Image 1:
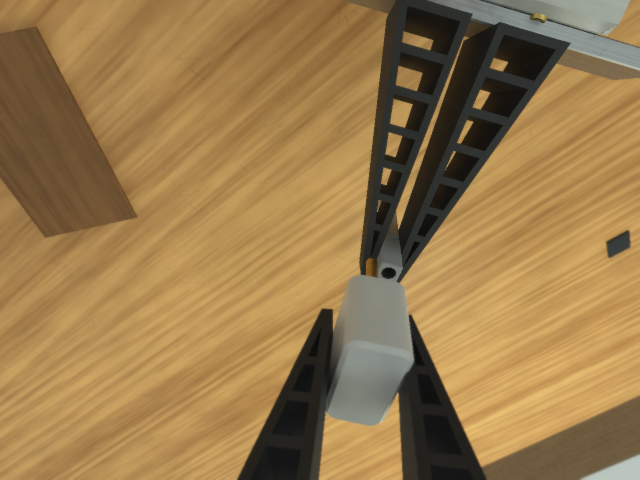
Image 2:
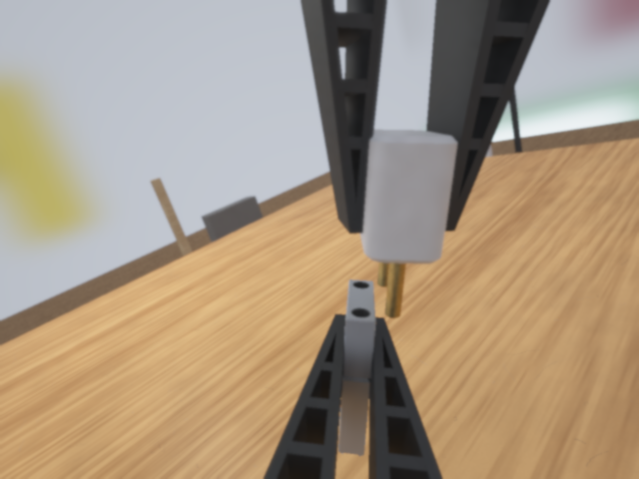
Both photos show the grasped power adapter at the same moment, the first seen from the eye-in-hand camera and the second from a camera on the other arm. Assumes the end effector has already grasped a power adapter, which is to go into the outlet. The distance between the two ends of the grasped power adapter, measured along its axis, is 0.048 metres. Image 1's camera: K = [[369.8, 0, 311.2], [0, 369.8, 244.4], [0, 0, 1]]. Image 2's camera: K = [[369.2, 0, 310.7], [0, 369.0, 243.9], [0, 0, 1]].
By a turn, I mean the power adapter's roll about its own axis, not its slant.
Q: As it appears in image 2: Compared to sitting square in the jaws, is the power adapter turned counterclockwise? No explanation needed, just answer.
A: No
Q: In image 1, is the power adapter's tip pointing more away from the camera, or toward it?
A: Away
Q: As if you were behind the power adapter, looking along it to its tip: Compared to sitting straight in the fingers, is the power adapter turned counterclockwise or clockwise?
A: Clockwise
